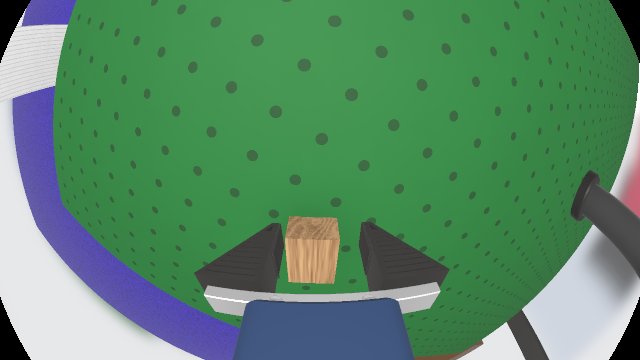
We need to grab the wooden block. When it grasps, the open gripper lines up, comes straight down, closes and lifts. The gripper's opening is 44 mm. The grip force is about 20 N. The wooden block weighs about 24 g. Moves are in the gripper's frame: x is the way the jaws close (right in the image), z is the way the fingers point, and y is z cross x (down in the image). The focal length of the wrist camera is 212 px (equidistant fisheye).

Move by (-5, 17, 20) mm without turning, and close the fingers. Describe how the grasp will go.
It's held firmly, and lifts cleanly.

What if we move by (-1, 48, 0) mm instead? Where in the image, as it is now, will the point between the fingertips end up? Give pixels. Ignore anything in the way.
(320, 285)

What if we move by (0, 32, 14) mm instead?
(321, 256)
